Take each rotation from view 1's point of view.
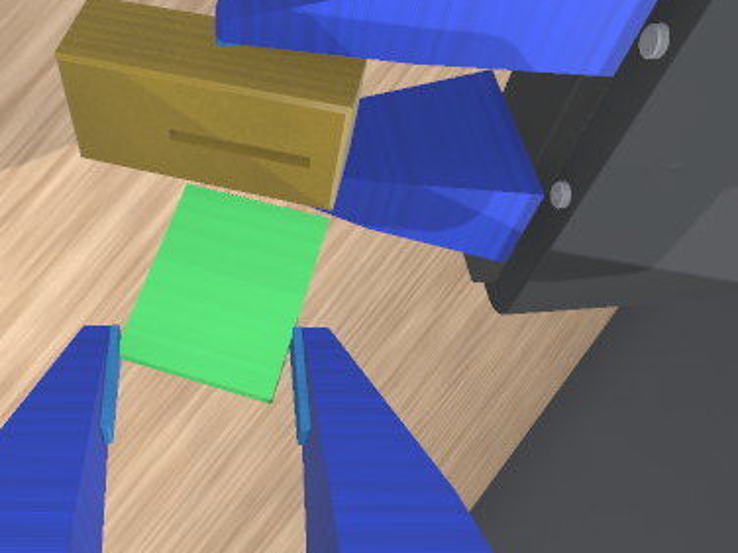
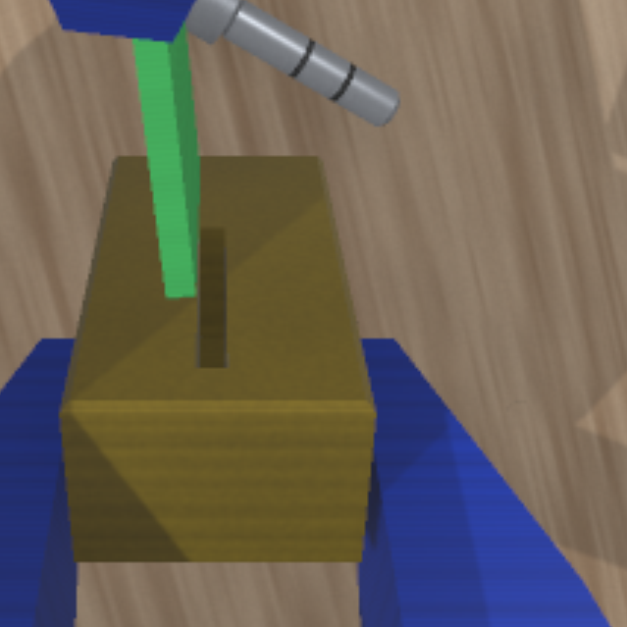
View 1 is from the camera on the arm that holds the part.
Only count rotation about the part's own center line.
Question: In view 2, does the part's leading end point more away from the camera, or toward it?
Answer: away

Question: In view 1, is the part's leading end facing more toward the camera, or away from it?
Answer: away

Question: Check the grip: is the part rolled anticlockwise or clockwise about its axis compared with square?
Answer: anticlockwise

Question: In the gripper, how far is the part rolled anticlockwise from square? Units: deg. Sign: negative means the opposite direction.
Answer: 4
